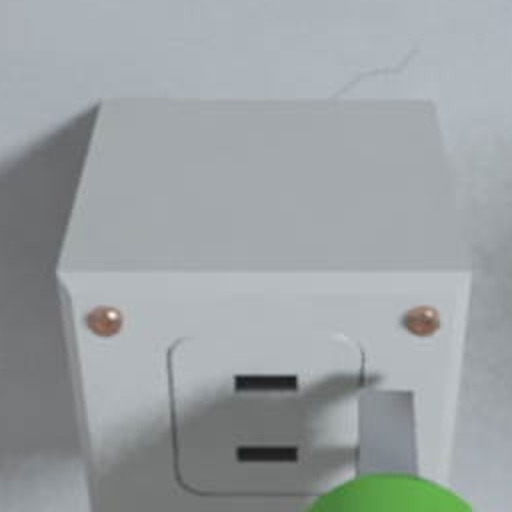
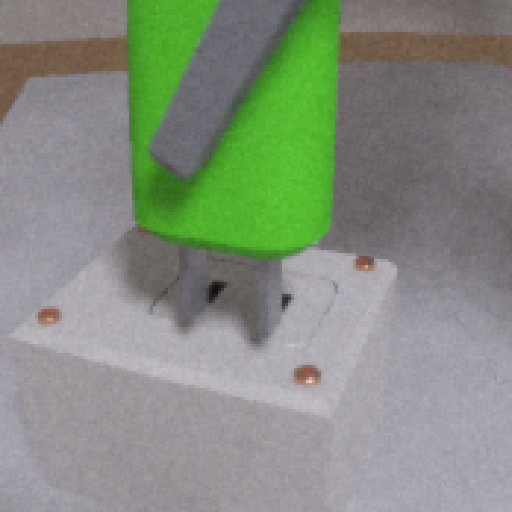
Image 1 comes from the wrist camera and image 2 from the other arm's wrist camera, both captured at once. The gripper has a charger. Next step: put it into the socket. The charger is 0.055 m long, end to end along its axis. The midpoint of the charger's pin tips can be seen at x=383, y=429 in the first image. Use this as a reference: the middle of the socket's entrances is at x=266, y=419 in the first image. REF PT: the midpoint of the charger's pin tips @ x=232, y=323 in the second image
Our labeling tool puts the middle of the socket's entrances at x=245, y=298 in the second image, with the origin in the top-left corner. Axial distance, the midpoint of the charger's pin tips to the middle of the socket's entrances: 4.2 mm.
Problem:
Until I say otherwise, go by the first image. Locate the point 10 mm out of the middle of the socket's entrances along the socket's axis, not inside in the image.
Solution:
x=265, y=489

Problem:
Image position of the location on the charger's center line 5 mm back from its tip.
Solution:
x=384, y=464

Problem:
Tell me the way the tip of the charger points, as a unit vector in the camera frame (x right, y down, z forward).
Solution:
[0.05, -0.50, 0.86]

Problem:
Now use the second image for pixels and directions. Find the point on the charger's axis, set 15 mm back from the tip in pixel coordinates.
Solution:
x=231, y=235

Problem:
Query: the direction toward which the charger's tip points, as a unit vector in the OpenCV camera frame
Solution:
[-0.03, 0.91, 0.41]

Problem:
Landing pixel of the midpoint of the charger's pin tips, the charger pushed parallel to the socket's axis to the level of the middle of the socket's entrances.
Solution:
x=232, y=345

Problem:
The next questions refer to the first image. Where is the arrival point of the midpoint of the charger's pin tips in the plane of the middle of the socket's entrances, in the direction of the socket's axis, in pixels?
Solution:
x=380, y=400

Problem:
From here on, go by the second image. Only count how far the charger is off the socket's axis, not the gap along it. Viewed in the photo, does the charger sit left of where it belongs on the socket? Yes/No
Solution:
Yes

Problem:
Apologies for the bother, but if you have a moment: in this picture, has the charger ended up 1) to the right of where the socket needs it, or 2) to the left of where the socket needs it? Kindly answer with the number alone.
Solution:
2

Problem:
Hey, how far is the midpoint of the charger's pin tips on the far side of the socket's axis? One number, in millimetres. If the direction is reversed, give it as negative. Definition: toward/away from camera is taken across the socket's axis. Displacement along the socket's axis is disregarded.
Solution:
-14.1

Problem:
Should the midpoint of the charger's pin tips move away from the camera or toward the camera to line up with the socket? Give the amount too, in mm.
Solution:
14.1 mm away

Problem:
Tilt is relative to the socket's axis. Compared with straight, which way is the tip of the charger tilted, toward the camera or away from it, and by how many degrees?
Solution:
Toward the camera, 3°

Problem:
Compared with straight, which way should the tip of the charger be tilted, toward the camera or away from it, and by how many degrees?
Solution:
Away from the camera, 3°

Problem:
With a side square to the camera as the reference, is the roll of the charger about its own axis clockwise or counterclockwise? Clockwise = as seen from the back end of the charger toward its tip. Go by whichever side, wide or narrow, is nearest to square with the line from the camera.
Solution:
clockwise

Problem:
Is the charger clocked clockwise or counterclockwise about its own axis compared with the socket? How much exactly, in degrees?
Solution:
0 degrees

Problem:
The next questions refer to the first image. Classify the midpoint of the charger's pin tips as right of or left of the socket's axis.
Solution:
right

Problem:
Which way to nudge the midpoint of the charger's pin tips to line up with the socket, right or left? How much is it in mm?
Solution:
14.0 mm left

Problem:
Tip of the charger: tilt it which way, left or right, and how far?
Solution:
3° to the left
